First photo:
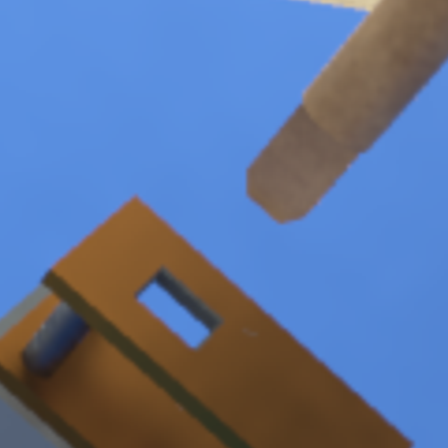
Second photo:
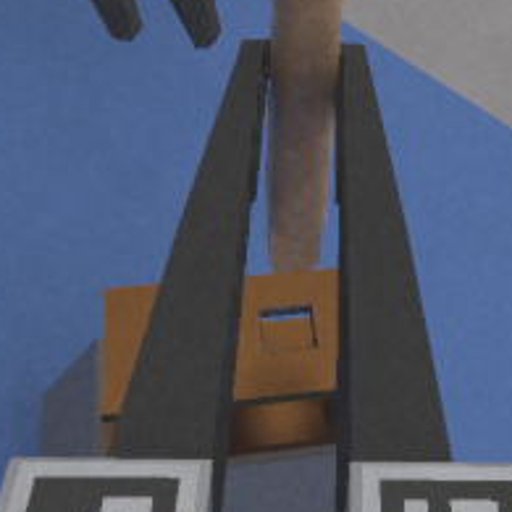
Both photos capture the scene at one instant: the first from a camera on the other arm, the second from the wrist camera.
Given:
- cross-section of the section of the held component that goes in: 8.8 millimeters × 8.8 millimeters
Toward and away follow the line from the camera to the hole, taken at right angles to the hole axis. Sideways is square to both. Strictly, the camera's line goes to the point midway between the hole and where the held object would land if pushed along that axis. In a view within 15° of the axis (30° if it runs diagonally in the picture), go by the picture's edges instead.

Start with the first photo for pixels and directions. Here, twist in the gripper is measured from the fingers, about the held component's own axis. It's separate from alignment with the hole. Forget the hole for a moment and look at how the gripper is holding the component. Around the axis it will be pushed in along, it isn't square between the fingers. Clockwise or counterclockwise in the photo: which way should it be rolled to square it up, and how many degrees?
clockwise, 8.7 degrees

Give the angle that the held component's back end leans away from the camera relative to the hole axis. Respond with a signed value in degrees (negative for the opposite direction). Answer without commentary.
0.0

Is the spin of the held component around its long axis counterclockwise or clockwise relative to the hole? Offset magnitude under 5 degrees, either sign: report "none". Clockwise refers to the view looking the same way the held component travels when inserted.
none
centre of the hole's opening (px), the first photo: (179, 307)
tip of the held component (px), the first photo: (269, 202)
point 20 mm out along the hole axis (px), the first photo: (274, 195)
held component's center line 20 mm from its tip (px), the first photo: (372, 79)
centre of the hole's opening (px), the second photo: (288, 327)
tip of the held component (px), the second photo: (291, 261)
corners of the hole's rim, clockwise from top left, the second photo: (260, 310), (309, 305), (315, 345), (265, 351)
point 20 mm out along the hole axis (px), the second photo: (292, 256)
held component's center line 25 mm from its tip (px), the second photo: (297, 162)
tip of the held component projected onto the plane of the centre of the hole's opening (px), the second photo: (287, 327)
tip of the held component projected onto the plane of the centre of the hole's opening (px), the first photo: (180, 308)

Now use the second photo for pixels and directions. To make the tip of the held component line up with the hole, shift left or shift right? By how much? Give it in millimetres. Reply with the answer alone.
0 mm
